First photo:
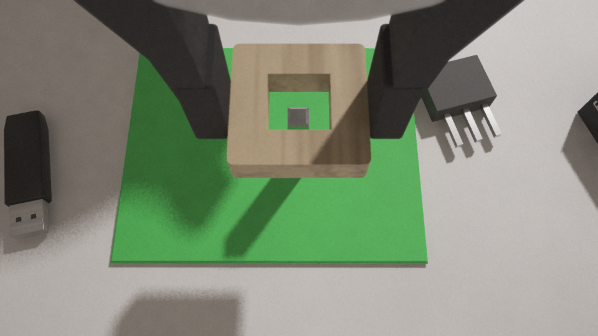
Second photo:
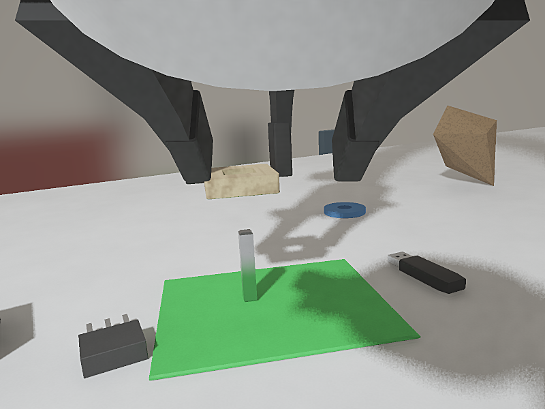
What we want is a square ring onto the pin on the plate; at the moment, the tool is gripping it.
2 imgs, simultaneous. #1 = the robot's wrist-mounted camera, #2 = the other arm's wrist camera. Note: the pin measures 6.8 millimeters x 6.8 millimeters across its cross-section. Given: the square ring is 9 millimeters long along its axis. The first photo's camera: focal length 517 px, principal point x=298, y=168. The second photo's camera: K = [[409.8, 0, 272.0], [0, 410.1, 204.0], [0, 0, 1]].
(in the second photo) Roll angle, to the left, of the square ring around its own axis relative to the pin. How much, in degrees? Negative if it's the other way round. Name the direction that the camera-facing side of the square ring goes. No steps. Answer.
0
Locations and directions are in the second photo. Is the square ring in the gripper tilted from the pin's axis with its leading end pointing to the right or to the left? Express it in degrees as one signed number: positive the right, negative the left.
0
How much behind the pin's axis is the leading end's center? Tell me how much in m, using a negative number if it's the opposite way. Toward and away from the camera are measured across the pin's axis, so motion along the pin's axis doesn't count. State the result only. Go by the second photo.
0.0110
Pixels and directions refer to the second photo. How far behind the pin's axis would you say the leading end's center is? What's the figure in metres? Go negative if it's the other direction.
0.0110
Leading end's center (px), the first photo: x=298, y=118
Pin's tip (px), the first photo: x=298, y=115
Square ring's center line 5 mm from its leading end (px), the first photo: x=298, y=109
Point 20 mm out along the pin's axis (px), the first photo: x=298, y=81
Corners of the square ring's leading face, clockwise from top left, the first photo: x=237, y=63, x=360, y=63, x=367, y=178, x=230, y=178
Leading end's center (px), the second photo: x=239, y=189
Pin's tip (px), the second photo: x=245, y=230
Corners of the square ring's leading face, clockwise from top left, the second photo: x=204, y=185, x=267, y=180, x=280, y=193, x=206, y=199
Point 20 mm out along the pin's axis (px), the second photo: x=242, y=192
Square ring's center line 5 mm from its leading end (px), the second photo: x=239, y=179
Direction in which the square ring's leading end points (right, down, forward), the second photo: [0.05, 0.97, 0.25]
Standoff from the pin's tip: 0.0193 m
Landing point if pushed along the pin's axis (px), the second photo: x=242, y=224
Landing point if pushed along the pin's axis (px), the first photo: x=298, y=147
